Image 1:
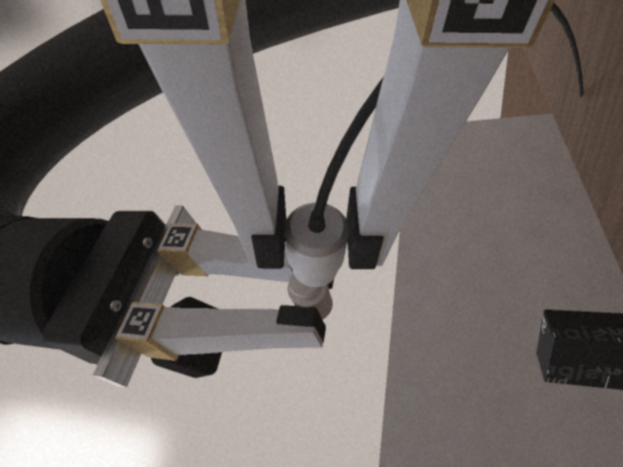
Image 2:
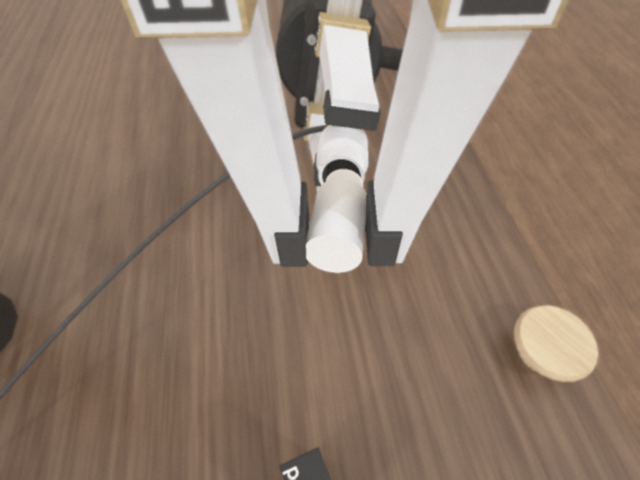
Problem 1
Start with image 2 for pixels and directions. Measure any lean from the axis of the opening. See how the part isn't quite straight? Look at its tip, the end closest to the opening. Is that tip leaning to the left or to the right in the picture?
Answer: Right

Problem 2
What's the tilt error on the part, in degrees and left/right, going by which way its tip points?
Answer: 4° right

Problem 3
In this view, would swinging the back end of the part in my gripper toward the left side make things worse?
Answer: Yes

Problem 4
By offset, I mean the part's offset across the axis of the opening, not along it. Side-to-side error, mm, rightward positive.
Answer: 1.2 mm

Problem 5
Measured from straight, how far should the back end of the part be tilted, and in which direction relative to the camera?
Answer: 9°, toward the camera

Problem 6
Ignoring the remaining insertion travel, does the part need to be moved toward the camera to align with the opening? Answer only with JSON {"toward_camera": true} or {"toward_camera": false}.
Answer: {"toward_camera": false}
